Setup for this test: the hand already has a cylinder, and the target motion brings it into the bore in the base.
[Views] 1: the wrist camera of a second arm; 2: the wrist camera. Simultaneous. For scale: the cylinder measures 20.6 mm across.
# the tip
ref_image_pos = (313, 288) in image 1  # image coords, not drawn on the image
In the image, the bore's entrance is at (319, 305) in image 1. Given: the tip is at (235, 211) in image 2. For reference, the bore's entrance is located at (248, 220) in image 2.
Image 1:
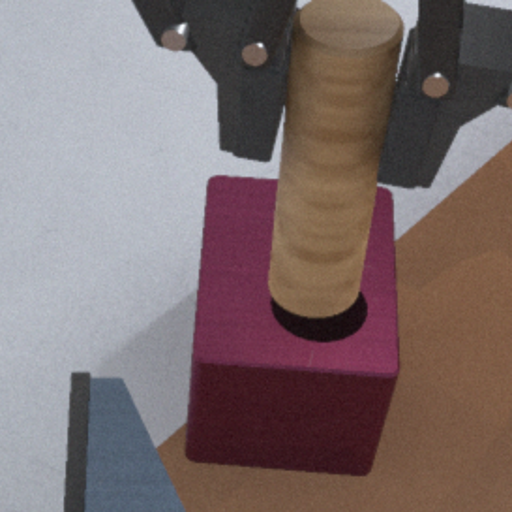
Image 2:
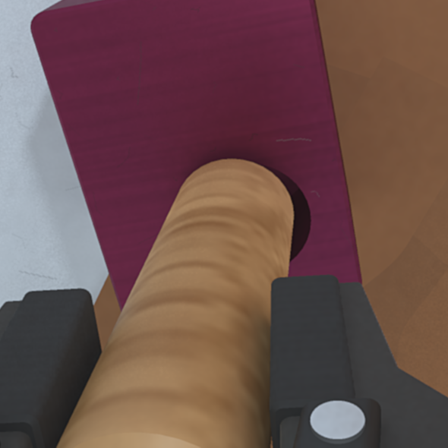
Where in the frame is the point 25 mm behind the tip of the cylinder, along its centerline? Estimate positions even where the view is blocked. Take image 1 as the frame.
(324, 204)
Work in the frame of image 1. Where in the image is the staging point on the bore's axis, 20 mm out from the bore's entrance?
(331, 242)
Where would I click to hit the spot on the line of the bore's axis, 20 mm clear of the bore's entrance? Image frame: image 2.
(240, 278)
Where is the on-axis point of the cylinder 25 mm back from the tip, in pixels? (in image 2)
(215, 283)
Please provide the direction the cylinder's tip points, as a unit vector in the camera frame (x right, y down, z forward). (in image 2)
[0.05, -0.37, 0.93]
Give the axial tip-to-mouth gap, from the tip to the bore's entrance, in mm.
2.2
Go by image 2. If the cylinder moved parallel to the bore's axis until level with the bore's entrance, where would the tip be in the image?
(236, 206)
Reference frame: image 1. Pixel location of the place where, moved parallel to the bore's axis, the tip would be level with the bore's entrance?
(311, 294)
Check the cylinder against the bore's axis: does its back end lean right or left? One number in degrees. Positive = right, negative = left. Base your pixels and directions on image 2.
-2
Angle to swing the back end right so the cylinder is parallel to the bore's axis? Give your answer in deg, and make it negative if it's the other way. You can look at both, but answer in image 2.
+2
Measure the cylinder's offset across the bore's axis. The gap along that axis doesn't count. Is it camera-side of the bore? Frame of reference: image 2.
Yes.
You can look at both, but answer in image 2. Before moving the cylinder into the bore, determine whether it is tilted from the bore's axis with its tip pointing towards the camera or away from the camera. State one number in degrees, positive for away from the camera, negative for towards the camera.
+1
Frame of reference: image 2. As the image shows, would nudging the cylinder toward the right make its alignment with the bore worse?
No
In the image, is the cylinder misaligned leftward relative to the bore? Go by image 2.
Yes
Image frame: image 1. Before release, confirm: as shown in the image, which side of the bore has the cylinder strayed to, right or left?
Left
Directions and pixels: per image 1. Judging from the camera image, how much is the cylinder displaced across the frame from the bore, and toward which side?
2.0 mm toward the left
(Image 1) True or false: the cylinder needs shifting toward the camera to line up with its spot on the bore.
True
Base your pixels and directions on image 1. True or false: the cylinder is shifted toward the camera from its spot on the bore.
False
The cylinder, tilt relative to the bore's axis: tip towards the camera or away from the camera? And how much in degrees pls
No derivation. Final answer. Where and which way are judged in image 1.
1 degree towards
